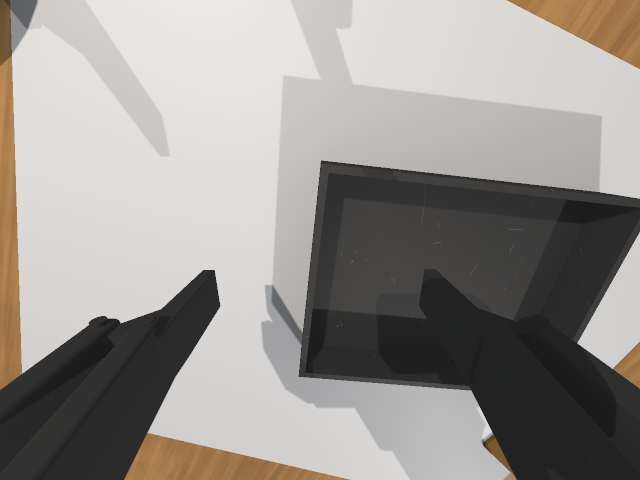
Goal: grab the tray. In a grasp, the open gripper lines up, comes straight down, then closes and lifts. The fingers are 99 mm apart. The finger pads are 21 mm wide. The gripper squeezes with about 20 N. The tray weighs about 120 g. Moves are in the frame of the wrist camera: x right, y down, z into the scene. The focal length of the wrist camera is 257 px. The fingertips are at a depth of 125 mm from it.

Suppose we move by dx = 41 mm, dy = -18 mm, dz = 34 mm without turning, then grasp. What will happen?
It's held firmly, and lifts cleanly.
